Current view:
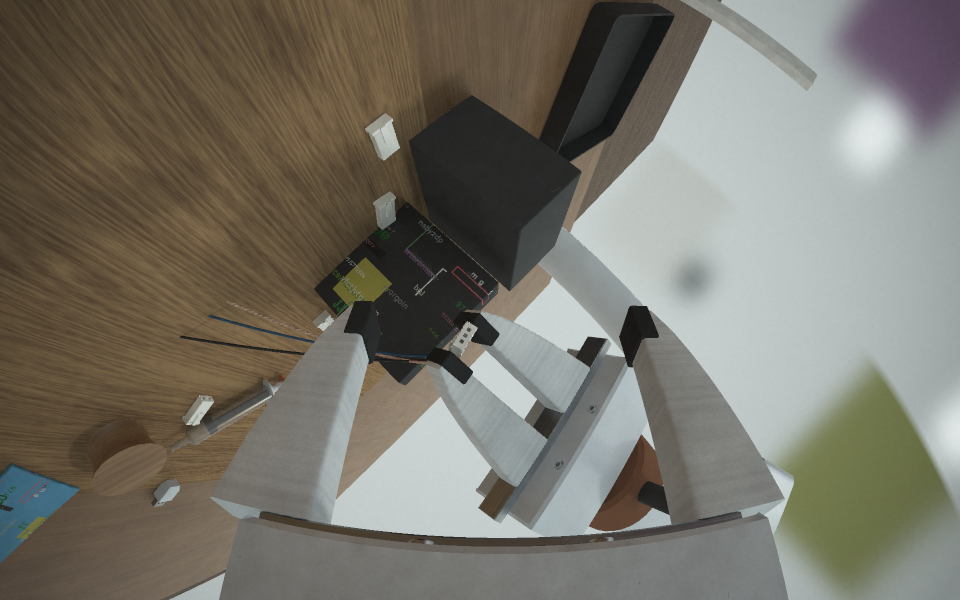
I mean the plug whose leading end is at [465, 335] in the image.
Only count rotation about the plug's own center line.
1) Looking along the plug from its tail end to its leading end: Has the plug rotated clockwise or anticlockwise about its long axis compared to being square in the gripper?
clockwise
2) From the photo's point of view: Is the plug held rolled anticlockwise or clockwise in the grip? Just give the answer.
anticlockwise
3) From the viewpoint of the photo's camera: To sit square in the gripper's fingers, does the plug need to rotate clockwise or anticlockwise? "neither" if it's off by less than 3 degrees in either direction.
clockwise
